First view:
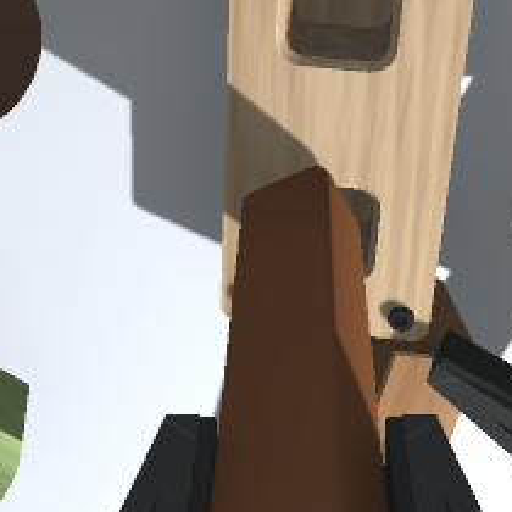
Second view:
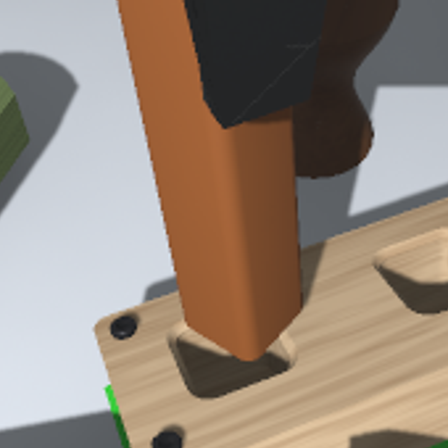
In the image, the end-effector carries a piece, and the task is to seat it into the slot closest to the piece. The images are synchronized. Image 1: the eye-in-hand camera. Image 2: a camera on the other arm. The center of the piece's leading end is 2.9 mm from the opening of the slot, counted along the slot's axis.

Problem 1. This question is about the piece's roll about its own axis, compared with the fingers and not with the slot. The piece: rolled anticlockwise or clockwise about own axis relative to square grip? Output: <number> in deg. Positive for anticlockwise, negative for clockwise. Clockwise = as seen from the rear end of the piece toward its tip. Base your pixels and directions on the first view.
26

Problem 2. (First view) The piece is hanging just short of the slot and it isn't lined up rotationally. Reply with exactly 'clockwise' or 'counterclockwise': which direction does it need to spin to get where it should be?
clockwise

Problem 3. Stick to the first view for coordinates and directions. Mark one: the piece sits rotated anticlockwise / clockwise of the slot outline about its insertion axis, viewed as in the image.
anticlockwise

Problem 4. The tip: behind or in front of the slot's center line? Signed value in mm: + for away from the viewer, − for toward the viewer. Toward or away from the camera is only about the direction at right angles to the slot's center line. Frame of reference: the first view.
-4.1

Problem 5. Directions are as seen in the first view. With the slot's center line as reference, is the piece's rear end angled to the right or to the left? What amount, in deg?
right, 6°

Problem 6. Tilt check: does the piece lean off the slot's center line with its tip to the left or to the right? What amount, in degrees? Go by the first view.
left, 6°

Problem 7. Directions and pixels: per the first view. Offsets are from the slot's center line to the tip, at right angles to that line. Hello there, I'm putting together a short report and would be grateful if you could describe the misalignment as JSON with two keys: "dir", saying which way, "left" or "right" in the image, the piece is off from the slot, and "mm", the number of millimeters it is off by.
{"dir": "left", "mm": 4.2}

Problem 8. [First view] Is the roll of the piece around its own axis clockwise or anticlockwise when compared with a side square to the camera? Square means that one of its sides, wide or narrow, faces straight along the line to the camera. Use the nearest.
anticlockwise
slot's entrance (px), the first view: (321, 231)
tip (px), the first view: (301, 216)
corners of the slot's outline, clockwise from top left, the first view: (275, 184), (374, 194), (366, 277), (271, 266)
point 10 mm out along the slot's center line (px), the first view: (316, 261)
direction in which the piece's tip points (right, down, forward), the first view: [0.00, -0.40, 0.91]
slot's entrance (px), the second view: (230, 345)
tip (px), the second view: (244, 312)
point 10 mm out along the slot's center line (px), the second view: (223, 306)
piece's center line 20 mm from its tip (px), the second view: (234, 237)
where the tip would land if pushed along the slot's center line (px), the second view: (245, 323)
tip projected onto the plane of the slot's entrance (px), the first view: (302, 208)

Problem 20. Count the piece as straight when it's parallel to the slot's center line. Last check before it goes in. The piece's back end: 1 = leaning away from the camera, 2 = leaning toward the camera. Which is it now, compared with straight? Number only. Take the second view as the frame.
2
